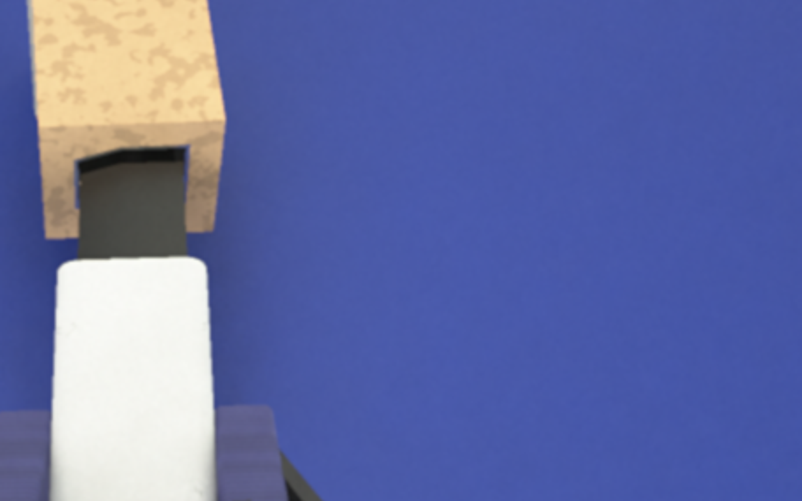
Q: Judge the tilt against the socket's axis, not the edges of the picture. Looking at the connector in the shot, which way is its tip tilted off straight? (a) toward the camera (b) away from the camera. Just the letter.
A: b
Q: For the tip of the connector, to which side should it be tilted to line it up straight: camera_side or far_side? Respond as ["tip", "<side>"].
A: ["tip", "camera_side"]
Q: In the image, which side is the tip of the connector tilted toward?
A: Right
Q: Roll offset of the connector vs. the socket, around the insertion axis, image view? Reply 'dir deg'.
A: ccw 3
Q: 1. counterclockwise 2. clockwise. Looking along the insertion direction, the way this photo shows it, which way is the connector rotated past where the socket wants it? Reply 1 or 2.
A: 1
